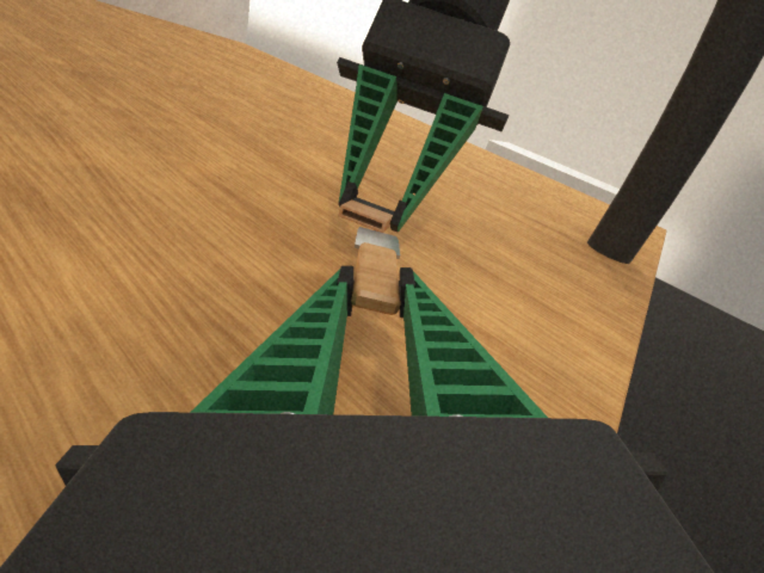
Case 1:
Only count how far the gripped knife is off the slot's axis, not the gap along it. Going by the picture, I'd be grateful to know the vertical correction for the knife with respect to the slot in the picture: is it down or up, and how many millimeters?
Up, 7.4 mm
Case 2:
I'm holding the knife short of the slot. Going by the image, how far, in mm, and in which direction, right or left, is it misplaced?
11.9 mm, right
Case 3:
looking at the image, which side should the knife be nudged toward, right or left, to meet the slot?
left
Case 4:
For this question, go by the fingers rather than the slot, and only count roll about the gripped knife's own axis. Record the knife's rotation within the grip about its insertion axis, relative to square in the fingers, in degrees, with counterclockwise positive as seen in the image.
-13.4°
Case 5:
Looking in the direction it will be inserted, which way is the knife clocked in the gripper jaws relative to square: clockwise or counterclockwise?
Clockwise
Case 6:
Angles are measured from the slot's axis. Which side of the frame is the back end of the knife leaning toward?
Right
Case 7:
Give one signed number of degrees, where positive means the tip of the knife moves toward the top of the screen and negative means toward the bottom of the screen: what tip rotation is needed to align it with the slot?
-4.9
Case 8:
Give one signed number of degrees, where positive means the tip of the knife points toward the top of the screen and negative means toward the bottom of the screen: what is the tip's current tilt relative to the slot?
4.9
